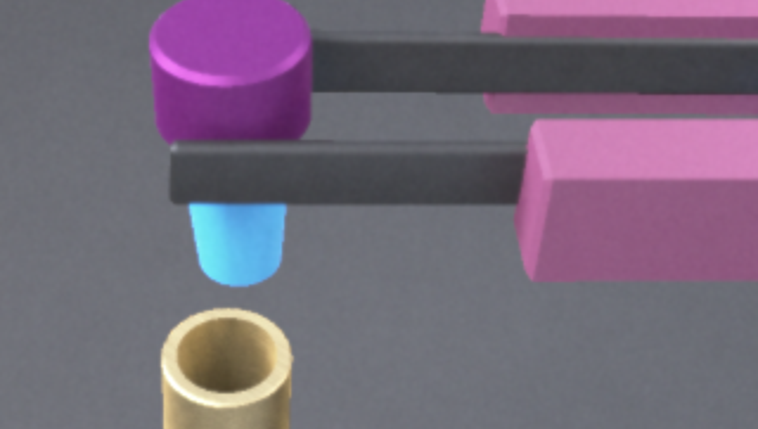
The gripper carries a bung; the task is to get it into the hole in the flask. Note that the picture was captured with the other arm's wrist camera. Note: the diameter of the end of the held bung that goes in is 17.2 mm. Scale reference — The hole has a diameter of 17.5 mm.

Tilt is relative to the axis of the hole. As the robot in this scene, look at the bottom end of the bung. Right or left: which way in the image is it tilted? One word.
right

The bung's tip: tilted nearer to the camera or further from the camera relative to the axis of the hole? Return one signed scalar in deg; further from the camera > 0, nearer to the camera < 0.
-1
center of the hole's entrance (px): (226, 354)
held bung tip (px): (240, 257)
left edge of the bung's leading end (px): (200, 258)
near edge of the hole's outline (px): (226, 393)
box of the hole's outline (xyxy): [176, 317, 277, 393]
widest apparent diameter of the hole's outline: 101 px
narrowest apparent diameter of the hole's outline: 75 px
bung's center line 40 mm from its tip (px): (231, 62)
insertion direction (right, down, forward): [-0.02, 0.79, 0.61]
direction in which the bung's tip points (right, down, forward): [0.02, 0.80, 0.59]
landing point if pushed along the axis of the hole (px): (239, 354)
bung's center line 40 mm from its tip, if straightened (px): (241, 65)
